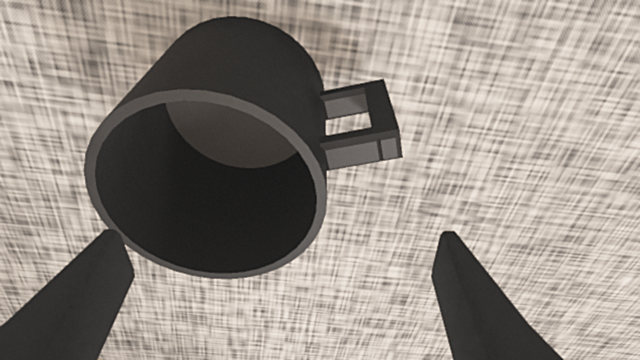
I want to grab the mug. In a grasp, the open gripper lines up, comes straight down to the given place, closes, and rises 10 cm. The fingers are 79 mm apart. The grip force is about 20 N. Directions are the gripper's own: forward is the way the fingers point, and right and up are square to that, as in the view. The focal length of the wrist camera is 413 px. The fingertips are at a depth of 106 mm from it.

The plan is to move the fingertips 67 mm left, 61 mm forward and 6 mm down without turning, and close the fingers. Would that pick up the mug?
Yes

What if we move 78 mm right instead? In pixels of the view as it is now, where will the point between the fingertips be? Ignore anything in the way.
[586, 254]

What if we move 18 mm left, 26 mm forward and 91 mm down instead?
[256, 354]
